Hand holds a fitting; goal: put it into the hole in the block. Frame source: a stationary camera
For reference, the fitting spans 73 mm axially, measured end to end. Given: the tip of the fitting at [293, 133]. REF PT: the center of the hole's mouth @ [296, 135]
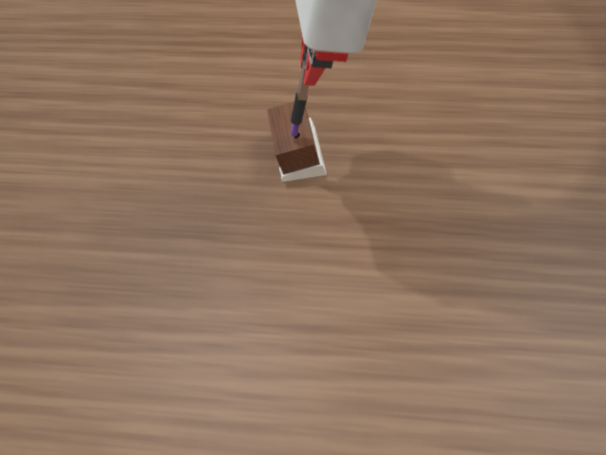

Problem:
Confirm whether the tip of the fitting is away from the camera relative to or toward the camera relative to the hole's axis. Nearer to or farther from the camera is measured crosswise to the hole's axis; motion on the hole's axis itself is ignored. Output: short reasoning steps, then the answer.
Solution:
Tip at [293, 133], hole at [296, 135]
Gap along the axis ≈ 5.2 mm
Pushed straight in, it lands at [295, 138]
Its miss has a component of 2.8 px toward the camera
Scale that way ≈ 0.97 px/mm
Offset = 2.8 / 0.97 = 2.9 mm
So: Toward
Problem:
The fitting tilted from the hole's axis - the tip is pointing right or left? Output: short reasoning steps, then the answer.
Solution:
Tip at [293, 133]
30 mm back along its center line: [300, 100]
If it were straight, that would be at [282, 102]
The difference has a component of 17.7 px right
At about 1.49 px/mm, that's 17.7 / 1.49 = 11.9 mm
Its tail end leans asin(11.9 / 30) = 23° that way, so its tip points left
So: Left
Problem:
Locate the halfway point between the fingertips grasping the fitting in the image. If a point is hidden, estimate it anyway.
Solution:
[307, 74]
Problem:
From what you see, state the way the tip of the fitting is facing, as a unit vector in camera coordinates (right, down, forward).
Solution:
[-0.17, 0.63, 0.76]
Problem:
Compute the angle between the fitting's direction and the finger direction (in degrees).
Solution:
0 deg
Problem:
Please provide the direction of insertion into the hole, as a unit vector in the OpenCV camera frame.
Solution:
[0.23, 0.58, 0.78]
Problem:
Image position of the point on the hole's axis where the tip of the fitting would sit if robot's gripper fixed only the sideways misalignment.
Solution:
[294, 130]
